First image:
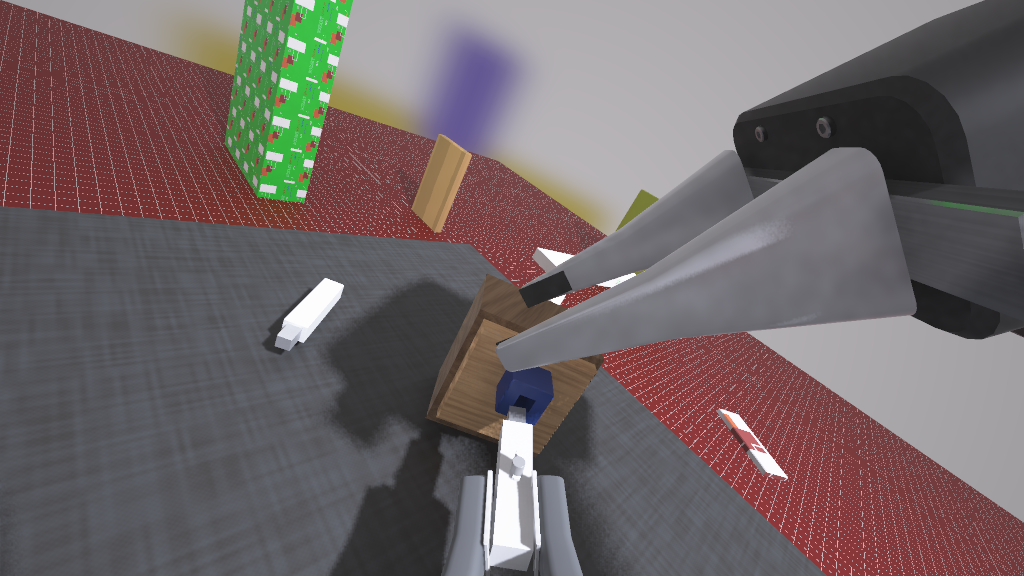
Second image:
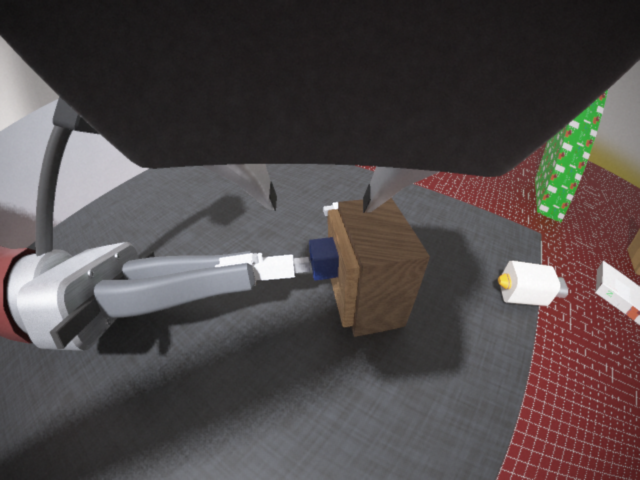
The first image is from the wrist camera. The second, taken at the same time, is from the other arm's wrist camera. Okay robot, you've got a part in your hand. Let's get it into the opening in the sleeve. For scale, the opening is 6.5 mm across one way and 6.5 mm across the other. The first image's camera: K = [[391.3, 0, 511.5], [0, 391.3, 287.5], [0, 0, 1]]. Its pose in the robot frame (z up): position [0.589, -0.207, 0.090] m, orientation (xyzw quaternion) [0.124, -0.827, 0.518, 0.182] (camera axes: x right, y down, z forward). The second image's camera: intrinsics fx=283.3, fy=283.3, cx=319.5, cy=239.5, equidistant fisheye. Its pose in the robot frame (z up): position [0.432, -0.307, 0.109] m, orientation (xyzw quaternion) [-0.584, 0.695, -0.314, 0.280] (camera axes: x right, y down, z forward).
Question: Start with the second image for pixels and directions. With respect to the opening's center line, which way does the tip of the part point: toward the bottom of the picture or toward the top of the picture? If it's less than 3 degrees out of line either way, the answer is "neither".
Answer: neither
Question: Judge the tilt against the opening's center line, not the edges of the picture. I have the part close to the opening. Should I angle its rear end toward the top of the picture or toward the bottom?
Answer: Bottom
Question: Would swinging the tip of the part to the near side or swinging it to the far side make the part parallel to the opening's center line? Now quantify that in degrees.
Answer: 1 degree to the far side
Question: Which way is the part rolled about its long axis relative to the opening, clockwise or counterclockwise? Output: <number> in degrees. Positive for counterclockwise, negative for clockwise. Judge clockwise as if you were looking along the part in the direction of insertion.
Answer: 15
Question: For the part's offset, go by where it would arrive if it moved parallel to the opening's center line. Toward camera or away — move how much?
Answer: 3.7 mm toward the camera.
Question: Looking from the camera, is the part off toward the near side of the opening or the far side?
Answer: Far side
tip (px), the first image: [516, 413]
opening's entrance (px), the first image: [524, 403]
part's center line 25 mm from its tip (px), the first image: [513, 469]
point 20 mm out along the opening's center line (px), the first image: [524, 447]
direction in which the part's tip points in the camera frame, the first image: [0.04, -0.41, 0.91]
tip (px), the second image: [309, 264]
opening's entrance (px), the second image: [311, 260]
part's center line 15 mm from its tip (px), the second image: [282, 266]
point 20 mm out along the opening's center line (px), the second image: [275, 264]
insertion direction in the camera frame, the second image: [0.99, -0.12, 0.11]
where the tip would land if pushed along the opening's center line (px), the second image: [311, 263]
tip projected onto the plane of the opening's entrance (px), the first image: [516, 410]
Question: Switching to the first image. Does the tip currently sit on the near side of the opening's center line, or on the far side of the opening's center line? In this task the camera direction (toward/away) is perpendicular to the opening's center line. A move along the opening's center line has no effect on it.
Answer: far side
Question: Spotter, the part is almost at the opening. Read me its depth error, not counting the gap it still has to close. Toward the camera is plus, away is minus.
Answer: -3.1 mm
